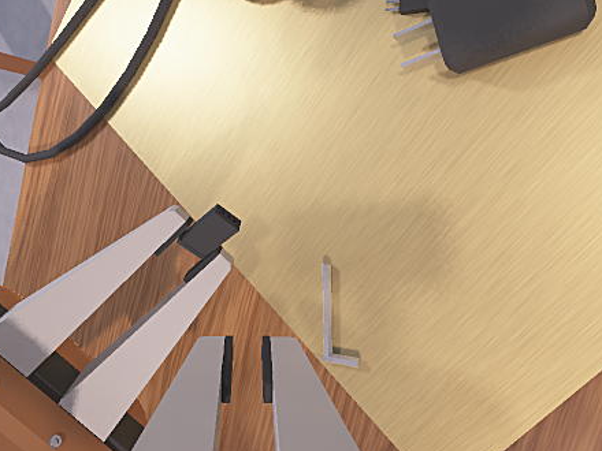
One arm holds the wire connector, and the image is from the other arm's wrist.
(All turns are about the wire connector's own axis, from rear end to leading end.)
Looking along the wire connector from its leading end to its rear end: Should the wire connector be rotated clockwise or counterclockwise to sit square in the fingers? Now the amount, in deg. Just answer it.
13° clockwise

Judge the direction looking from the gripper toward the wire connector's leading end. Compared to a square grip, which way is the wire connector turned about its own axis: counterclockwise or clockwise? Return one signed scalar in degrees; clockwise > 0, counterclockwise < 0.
13
